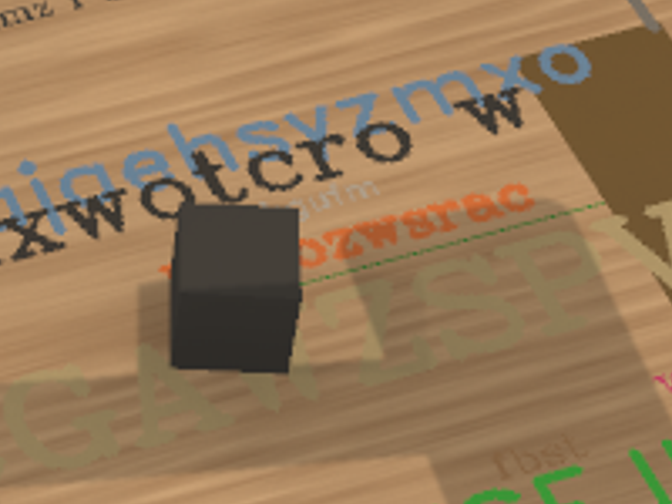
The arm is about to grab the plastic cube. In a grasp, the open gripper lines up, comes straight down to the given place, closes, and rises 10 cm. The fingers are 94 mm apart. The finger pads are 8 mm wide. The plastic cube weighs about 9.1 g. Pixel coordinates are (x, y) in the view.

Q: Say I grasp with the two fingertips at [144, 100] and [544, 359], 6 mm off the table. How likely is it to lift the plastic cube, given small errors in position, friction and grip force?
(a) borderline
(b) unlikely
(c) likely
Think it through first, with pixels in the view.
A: Way in: clear.
Between the pads: nothing. They close 9 mm to the side of it.
Answer: b
